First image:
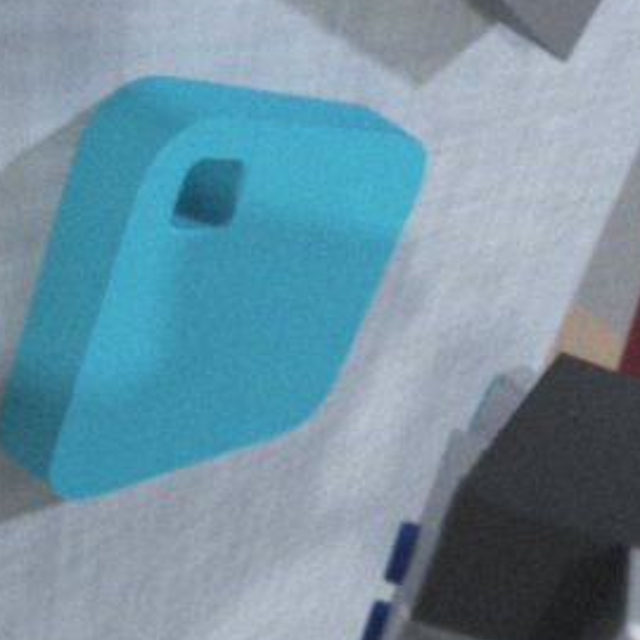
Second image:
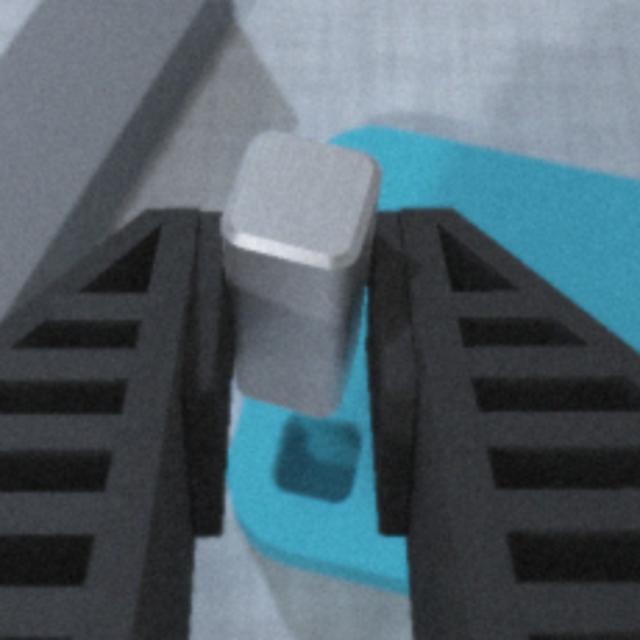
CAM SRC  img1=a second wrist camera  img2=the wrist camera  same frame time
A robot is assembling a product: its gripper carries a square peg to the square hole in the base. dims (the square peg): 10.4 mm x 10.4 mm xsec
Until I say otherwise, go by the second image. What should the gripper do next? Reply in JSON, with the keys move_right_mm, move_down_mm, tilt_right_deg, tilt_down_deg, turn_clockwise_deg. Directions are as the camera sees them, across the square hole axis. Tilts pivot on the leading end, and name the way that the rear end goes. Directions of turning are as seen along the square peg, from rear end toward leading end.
{"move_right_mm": 3.1, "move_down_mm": -4.9, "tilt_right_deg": 0, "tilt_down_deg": 3, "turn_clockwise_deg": -2}
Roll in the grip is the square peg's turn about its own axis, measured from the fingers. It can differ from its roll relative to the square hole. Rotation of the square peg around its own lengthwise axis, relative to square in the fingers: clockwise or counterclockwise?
Clockwise
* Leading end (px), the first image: (493, 399)
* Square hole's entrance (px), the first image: (209, 197)
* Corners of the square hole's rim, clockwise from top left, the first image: (193, 161), (249, 164), (225, 230), (168, 232)
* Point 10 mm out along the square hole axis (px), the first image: (264, 235)
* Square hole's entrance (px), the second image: (319, 458)
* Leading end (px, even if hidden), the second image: (297, 360)
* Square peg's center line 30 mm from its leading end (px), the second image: (302, 200)
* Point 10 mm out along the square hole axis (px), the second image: (320, 437)
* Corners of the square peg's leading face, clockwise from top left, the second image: (266, 308), (354, 331), (330, 415), (239, 390)
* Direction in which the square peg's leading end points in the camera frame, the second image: [-0.02, 0.52, 0.85]
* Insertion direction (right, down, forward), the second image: [-0.01, 0.48, 0.88]
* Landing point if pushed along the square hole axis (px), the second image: (296, 494)
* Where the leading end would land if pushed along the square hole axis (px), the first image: (184, 185)
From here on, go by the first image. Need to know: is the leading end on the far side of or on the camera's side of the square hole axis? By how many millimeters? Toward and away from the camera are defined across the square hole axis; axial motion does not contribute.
Camera's side, 5.8 mm
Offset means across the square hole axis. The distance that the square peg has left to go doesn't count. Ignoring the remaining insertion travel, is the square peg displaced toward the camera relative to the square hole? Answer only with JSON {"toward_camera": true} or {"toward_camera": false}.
{"toward_camera": true}
